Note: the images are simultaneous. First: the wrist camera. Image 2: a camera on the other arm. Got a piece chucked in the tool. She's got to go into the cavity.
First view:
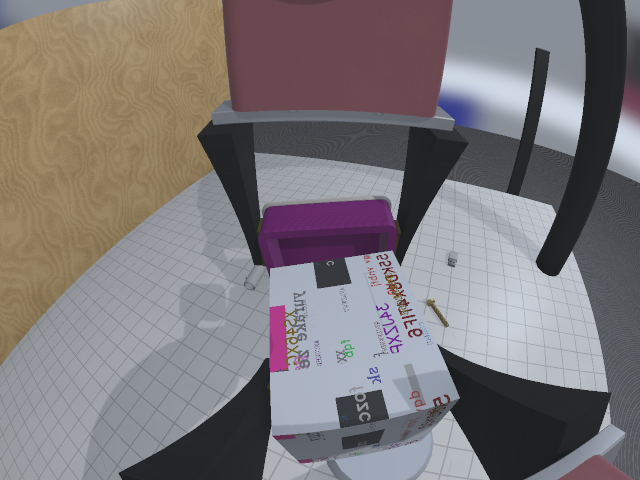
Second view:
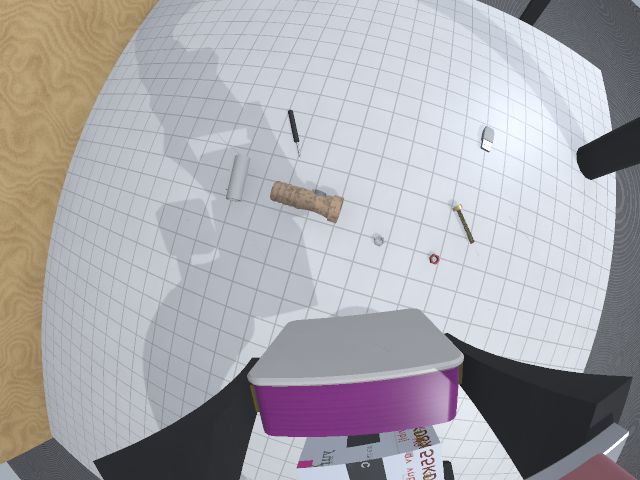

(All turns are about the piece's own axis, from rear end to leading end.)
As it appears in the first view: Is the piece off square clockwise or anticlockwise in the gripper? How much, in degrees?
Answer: 0.1° clockwise
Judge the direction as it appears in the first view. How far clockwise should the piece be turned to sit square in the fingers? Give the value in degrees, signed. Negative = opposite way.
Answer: -0.1
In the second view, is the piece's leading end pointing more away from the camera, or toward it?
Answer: toward
